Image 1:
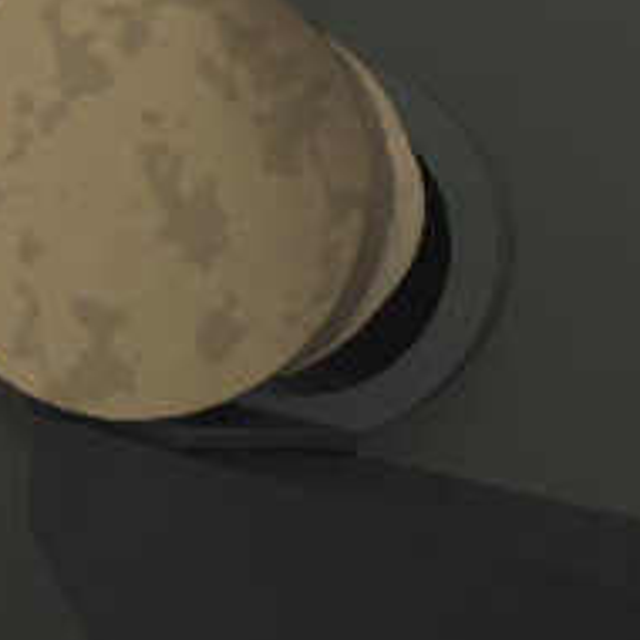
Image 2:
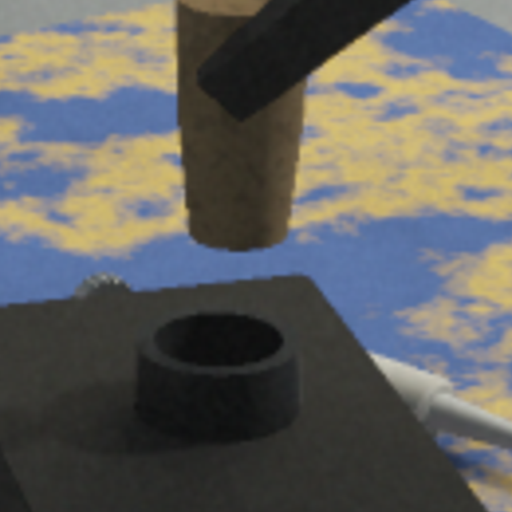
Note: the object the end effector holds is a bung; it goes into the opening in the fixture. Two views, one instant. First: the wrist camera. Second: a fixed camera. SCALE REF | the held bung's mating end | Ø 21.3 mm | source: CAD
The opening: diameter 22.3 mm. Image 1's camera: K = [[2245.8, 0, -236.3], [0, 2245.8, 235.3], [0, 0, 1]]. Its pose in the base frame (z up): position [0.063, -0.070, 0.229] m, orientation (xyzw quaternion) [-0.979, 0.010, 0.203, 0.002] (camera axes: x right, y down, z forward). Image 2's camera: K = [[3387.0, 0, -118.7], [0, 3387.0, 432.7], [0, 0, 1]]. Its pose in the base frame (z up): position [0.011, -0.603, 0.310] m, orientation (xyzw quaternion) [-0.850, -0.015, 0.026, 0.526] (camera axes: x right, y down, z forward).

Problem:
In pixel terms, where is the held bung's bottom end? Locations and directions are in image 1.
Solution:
[289, 206]
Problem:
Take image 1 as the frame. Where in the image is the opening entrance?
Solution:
[294, 245]
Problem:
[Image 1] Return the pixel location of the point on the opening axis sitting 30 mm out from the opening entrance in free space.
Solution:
[205, 247]
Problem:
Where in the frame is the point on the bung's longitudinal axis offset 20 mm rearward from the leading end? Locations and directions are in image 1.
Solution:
[225, 197]
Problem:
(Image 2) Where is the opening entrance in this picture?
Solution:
[218, 339]
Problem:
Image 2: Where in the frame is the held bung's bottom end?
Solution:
[238, 232]
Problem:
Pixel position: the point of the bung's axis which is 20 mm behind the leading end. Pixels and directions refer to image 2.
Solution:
[240, 122]
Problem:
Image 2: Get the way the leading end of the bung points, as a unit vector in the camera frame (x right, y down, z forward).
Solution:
[0.03, 0.90, 0.43]
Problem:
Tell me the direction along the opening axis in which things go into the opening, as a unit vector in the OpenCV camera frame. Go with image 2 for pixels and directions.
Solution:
[0.03, 0.89, 0.45]
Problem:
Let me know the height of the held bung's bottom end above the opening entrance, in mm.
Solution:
19.0
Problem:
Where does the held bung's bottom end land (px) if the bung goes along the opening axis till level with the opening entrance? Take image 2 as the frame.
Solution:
[236, 333]
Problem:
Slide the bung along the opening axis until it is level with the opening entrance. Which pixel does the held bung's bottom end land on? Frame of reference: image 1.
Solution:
[336, 209]
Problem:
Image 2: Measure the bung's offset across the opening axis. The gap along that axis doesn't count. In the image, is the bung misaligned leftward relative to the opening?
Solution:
No
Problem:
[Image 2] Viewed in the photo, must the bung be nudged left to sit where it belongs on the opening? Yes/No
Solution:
Yes
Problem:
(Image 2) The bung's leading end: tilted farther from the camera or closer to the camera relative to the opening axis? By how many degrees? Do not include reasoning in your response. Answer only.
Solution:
1° closer
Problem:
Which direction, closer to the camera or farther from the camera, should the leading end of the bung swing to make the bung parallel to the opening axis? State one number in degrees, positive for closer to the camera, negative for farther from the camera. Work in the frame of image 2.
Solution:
-1
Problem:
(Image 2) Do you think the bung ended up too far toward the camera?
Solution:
No
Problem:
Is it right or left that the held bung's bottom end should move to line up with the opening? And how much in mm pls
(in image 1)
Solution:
3.1 mm left
